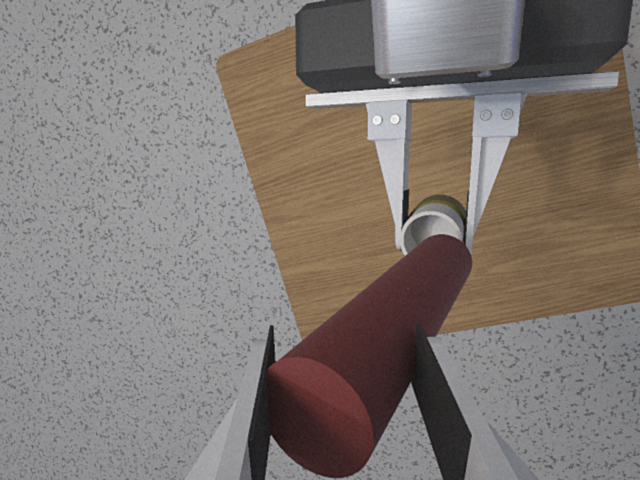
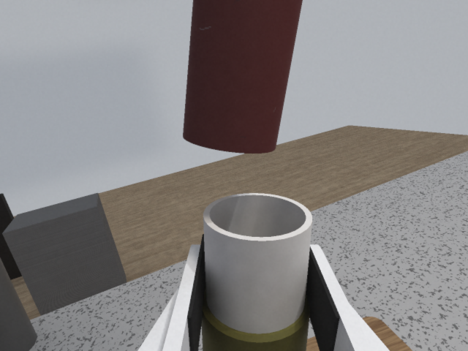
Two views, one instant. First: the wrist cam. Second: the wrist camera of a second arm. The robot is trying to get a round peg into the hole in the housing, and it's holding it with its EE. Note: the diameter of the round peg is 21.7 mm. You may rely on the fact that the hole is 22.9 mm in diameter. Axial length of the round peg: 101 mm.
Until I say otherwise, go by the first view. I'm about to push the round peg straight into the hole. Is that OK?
No. Swing the round peg's rear end 8° right, pivoting on its leading end. Shift the round peg 6.7 mm left and 3.6 mm up in the image. Then push it straight in.
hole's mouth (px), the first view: [430, 240]
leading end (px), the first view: [442, 261]
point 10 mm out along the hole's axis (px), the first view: [427, 246]
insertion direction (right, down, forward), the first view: [0.36, -0.23, 0.90]
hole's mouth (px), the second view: [257, 212]
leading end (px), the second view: [229, 140]
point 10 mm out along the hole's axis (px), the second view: [258, 173]
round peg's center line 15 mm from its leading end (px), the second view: [238, 73]
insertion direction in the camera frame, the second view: [0.00, 0.95, 0.31]
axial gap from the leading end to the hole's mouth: 16.7 mm
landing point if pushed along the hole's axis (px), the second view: [229, 206]
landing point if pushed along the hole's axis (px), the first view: [445, 250]
